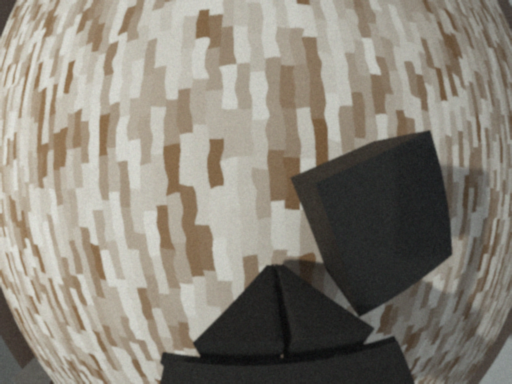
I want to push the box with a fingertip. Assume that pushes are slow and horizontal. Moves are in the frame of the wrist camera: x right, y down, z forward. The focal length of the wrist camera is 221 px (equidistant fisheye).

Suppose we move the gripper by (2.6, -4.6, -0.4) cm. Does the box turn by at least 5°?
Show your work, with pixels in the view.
The push goes from (274, 272) to (325, 187).
In the view, it goes mostly up.
The center of mass is at (373, 215). Projected to the push's height, it's at (360, 209).
The push's line passes left of the center of mass.
Pushing up, left of the center of mass, turns it clockwise.
Answer: Yes.
